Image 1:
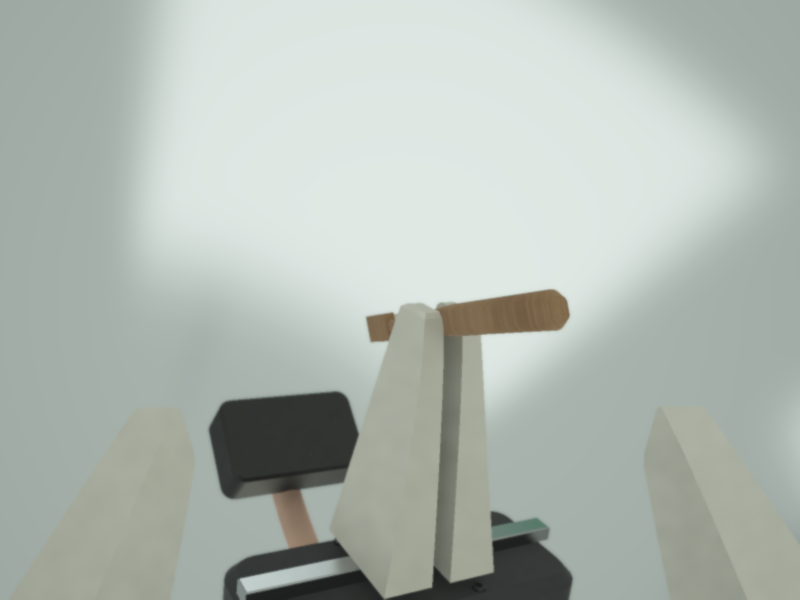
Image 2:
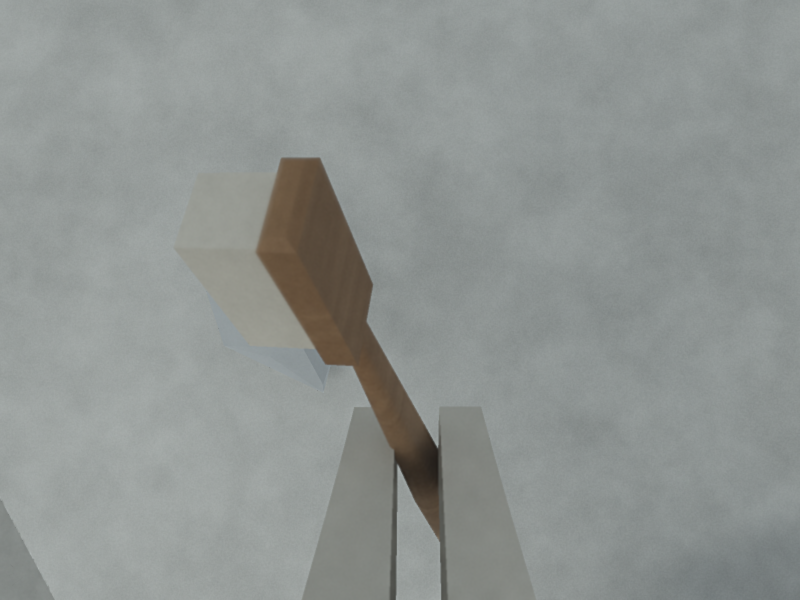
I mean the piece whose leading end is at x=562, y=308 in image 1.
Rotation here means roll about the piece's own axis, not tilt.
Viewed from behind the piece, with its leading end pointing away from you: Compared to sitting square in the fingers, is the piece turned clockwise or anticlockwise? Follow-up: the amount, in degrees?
8° clockwise

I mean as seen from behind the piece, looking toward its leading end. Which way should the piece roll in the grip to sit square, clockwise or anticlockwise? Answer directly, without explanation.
anticlockwise
